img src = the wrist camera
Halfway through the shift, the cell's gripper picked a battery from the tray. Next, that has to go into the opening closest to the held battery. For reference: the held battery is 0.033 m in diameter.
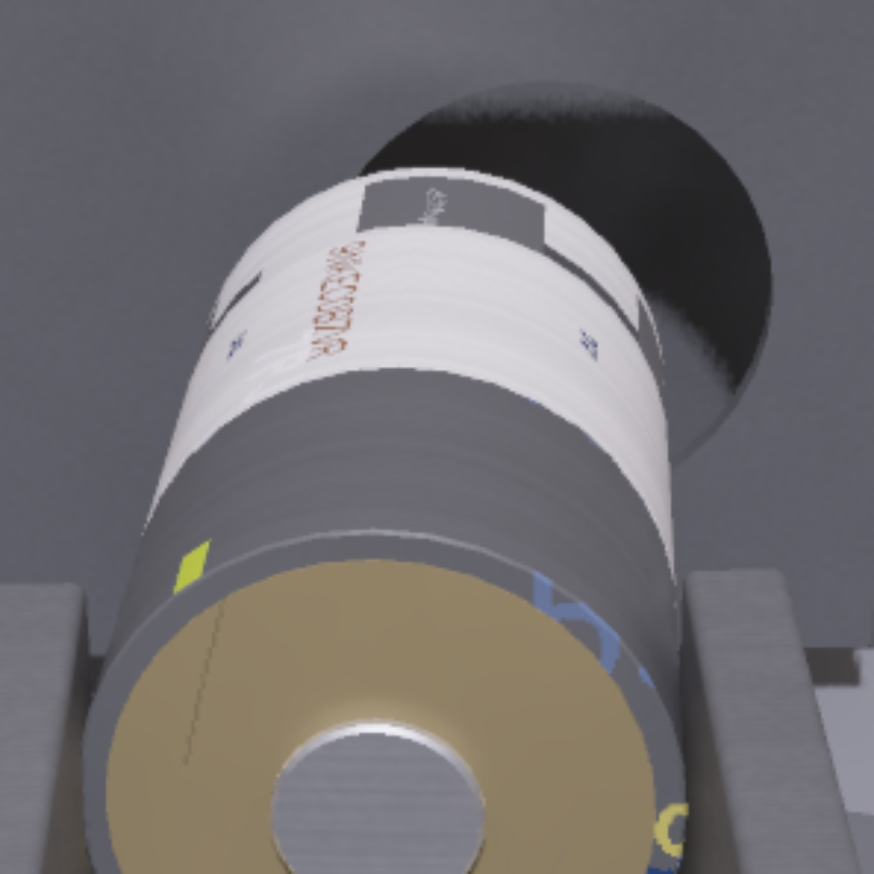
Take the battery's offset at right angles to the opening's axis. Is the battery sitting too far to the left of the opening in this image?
Yes

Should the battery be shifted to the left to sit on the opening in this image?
No

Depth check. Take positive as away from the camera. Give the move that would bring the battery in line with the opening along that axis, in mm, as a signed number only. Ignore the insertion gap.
-1.1

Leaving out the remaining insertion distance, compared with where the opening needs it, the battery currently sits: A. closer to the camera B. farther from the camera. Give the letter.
B

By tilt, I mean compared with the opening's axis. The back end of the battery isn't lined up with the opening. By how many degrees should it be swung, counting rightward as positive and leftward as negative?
+4°

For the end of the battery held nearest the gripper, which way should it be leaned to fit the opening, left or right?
right
